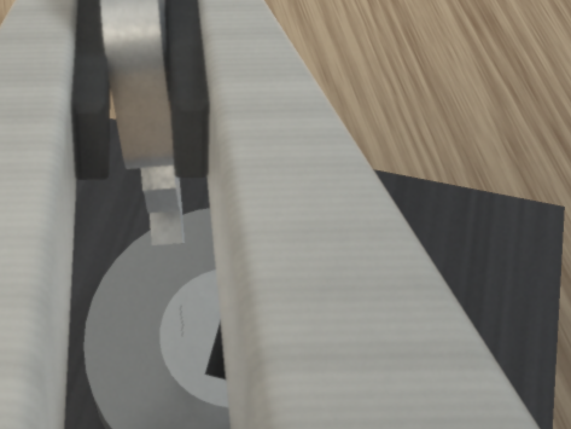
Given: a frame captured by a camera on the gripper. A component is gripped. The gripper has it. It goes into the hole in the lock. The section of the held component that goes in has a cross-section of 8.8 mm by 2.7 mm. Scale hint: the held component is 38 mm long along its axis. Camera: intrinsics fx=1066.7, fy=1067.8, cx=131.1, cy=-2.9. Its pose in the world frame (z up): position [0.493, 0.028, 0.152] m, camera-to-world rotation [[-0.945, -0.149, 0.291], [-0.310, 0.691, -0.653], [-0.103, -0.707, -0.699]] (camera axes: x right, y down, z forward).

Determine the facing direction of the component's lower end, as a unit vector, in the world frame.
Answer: [0.00, 0.00, -1.00]
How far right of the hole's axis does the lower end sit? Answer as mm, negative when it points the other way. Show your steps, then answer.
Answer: Lower end at (169,232), hole at (234,334)
Gap along the axis ≈ 11.2 mm
Pushed straight in, it lands at (177,293)
Its miss has a component of 52.0 px left
Scale that way ≈ 10.01 px/mm
Offset = 52.0 / 10.01 = 5.2 mm
So: -5.2
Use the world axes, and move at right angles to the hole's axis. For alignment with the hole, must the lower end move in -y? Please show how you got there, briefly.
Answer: Move right ≈ 5.2 mm, along [-0.93, -0.36, 0.00]
Move away from the camera ≈ -5.1 mm, along [0.36, -0.93, 0.00]
y: 5.2 × -0.36 + -5.1 × -0.93 = 2.9 mm
So: No
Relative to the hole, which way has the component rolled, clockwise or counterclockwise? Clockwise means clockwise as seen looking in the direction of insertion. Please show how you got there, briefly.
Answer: Across its lower end, its midline runs from (154,233) to (183,231)
Matched to the hole, that would run from (155,229) to (183,235)
So it's rolled about 19° counterclockwise
So: Counterclockwise
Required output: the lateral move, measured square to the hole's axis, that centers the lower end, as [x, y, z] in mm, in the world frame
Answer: [-6.7, 2.9, 0.0]
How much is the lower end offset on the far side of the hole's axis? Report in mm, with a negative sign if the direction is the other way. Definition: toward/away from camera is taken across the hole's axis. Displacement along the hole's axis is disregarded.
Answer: 5.1
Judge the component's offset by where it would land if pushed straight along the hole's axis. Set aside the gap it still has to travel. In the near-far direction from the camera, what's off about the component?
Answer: It's too far from the camera.
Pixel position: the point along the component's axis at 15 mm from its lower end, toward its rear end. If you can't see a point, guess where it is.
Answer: (155,133)
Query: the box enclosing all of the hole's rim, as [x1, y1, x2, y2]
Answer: [204, 288, 263, 384]
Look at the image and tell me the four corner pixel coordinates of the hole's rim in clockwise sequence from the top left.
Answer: (229,288), (263,296), (240,384), (204,374)
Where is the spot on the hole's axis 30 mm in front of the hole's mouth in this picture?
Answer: (221,148)
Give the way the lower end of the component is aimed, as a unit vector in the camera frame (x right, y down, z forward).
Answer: [0.10, 0.71, 0.70]
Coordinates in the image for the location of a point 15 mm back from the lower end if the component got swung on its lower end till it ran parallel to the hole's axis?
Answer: (155,133)
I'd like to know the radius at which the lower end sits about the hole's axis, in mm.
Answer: 7.3
